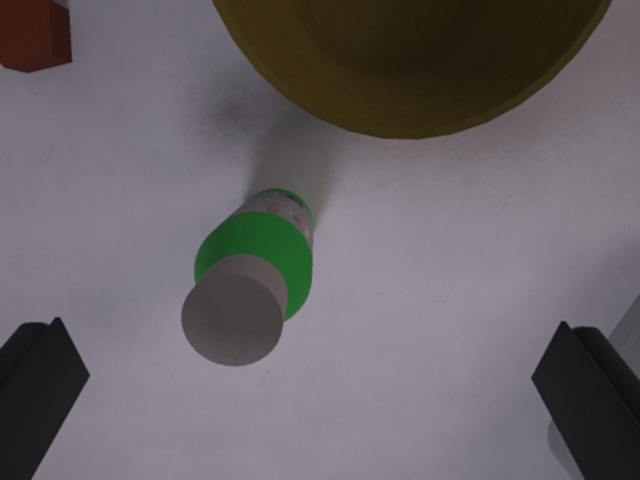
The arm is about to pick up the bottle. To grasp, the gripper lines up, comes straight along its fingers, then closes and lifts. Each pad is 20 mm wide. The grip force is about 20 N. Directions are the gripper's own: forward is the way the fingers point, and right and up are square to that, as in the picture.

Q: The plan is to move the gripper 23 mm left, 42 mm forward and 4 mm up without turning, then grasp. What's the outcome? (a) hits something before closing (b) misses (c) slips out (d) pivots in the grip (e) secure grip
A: e

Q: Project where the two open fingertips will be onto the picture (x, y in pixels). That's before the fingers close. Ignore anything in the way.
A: (67, 231) and (410, 235)

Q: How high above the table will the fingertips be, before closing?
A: 102 mm
